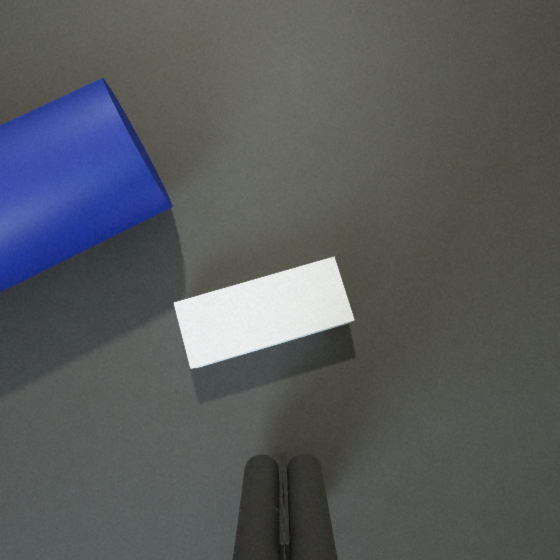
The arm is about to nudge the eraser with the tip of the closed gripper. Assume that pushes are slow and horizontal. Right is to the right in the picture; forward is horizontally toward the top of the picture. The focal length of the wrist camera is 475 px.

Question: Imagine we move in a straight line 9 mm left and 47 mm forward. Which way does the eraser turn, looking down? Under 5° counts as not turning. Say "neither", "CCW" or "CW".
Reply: CW

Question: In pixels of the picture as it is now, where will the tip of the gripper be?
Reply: (252, 327)

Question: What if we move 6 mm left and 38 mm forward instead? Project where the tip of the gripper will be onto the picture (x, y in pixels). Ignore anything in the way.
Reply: (262, 355)
